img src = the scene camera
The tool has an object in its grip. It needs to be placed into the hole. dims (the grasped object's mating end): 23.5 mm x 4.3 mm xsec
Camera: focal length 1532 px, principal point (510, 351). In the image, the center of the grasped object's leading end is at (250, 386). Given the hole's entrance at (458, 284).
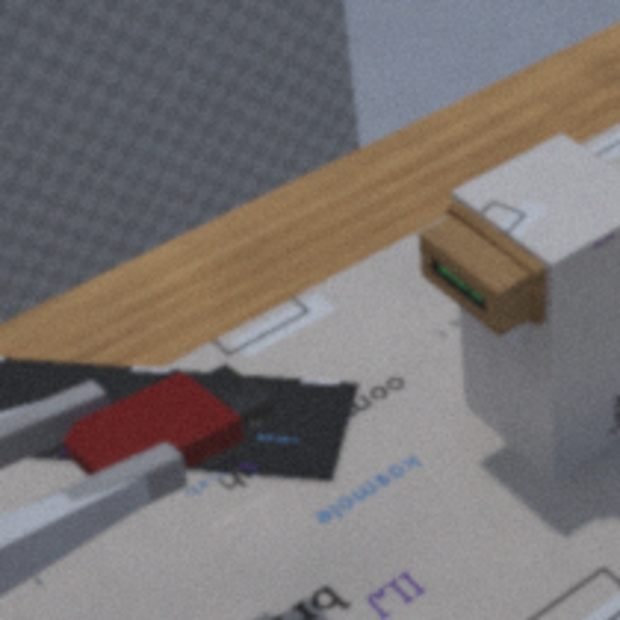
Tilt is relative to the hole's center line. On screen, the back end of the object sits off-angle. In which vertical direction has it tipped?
Up

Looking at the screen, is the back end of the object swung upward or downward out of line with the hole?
upward

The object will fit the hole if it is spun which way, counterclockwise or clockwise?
clockwise

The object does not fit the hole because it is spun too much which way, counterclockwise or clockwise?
counterclockwise

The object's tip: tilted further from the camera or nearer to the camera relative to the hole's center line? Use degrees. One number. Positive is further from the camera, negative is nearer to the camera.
2.6

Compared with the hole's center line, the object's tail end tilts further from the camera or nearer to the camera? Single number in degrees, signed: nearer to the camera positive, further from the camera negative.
2.6
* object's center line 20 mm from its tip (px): (183, 419)
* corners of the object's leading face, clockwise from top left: (226, 362), (273, 397), (276, 411), (229, 376)
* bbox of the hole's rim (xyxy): [431, 257, 485, 311]
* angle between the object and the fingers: 3.2°
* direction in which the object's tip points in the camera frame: [0.77, -0.40, 0.50]
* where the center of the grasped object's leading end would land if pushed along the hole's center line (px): (456, 273)
